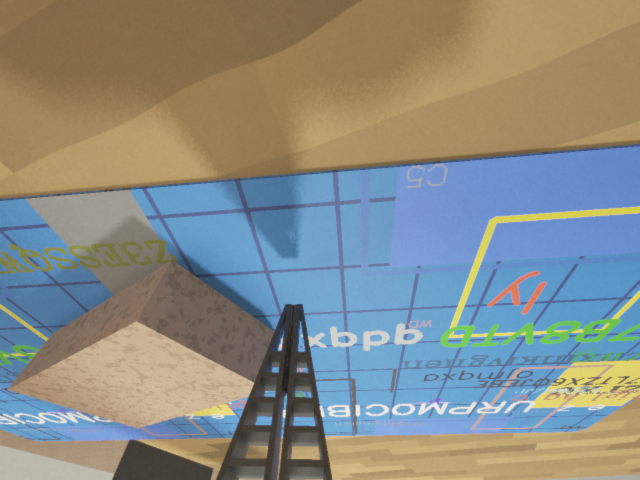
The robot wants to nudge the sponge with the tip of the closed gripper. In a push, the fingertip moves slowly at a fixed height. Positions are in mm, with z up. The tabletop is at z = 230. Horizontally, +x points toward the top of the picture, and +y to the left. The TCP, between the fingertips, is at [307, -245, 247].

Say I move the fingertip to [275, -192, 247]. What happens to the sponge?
It slides along with almost no turn.

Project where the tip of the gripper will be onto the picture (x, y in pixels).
[187, 346]

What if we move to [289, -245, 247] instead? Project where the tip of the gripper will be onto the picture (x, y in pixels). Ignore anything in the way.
[298, 332]

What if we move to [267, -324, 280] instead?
[489, 434]

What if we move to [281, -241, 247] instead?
[290, 340]

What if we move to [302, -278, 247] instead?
[376, 314]
